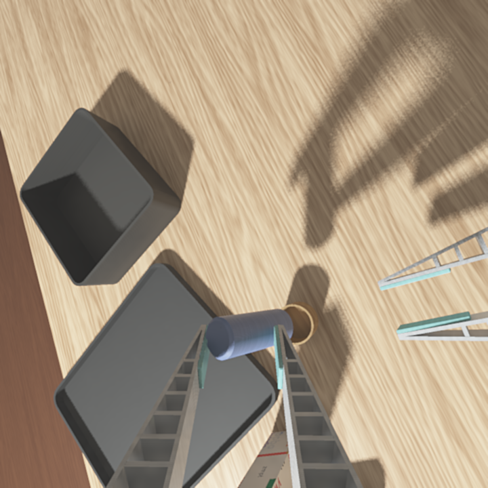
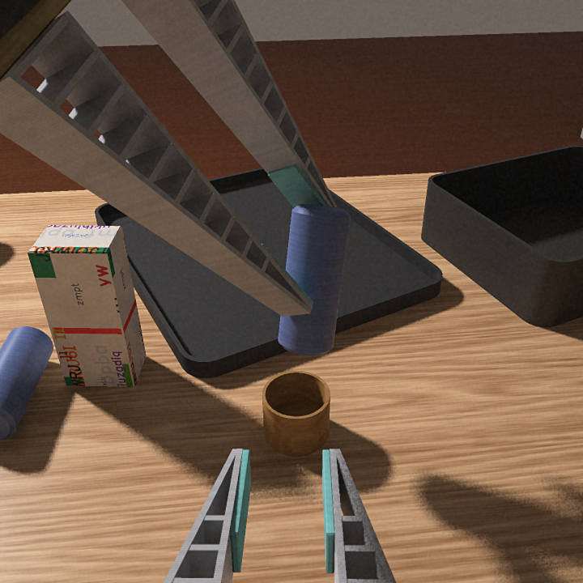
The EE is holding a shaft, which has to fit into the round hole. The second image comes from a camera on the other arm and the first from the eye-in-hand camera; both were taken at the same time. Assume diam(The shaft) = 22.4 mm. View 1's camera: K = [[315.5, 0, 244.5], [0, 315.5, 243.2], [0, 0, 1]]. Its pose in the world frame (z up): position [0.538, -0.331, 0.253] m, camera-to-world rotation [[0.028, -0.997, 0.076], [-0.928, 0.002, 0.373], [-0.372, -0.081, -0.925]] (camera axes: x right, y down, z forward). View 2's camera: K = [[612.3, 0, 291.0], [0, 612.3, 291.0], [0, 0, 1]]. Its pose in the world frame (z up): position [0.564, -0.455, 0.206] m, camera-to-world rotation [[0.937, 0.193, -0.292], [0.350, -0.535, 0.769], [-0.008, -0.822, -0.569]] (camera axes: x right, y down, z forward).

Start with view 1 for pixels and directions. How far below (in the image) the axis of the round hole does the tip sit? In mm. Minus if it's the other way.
-2.9

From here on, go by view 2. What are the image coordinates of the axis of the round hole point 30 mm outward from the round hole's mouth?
(295, 338)

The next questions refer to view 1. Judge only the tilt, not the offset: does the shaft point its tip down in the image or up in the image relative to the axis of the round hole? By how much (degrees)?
0 deg

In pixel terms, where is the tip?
(280, 325)

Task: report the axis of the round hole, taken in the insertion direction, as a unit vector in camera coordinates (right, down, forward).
[0.37, 0.08, 0.92]

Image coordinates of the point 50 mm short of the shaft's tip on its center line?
(225, 336)

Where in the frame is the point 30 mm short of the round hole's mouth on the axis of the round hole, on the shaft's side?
(282, 331)

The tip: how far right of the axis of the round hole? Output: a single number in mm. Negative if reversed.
-2.9

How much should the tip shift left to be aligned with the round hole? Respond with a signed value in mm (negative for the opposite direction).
-2.9

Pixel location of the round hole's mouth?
(293, 324)

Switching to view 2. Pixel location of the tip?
(305, 347)

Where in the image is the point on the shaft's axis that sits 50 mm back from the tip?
(319, 224)

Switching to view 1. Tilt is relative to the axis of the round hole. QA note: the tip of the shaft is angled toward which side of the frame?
Right

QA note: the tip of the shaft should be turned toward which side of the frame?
Left

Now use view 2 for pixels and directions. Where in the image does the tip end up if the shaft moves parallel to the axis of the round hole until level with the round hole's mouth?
(304, 390)

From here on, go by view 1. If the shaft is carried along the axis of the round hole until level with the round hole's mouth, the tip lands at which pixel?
(289, 320)

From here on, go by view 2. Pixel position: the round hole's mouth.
(296, 393)

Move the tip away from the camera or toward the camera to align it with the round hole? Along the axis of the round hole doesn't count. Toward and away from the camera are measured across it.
toward

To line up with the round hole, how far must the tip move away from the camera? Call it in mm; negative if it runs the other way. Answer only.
-1.9
